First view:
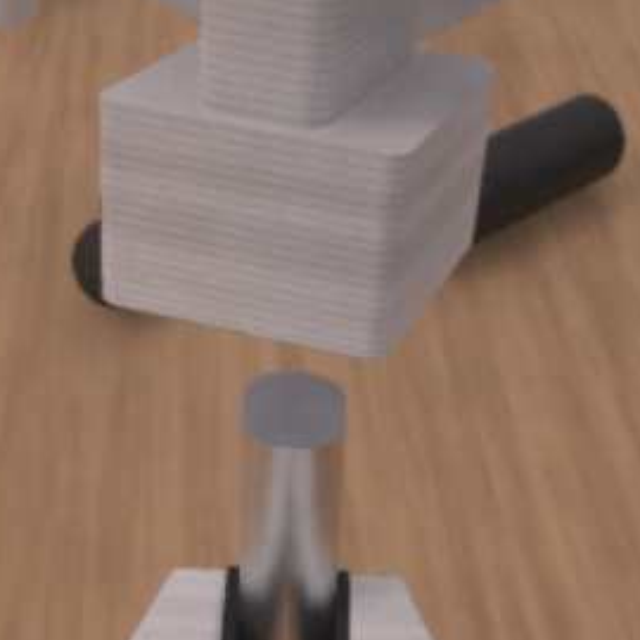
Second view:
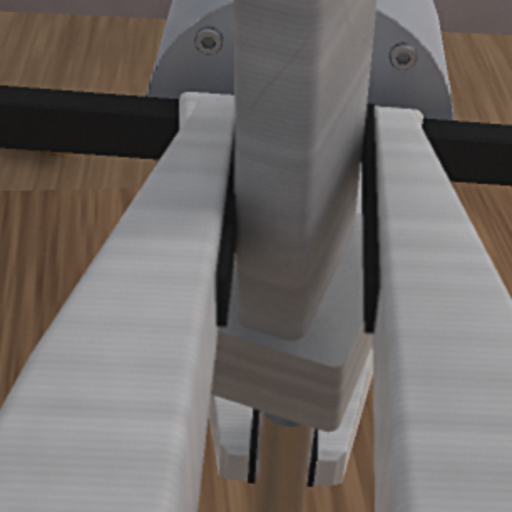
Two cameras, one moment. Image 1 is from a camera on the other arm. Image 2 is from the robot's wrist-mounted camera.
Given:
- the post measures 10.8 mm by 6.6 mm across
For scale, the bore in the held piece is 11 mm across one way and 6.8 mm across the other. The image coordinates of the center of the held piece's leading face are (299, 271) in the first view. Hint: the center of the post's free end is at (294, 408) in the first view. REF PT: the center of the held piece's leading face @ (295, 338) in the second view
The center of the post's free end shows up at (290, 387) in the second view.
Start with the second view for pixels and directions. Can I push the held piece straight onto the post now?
Not yet. Turn the held piece 18.5° counterclockwise, as seen from its tail end. Then push it straight on.

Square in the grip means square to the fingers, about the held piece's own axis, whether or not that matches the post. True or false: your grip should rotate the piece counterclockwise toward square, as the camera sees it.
True

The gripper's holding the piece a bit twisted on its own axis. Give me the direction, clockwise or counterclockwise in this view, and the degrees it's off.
Clockwise, 18.5°
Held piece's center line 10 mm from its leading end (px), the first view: (311, 97)
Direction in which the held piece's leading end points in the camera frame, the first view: [-0.09, 0.79, 0.61]
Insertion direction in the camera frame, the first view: [-0.05, 0.79, 0.61]
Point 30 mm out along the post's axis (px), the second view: (309, 200)
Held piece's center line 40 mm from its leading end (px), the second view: (309, 35)
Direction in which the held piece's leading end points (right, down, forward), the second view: [-0.06, 0.74, 0.66]
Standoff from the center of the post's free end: 0.009 m
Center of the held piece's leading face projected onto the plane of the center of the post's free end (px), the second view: (290, 387)
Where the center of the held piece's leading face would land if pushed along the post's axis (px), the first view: (294, 408)
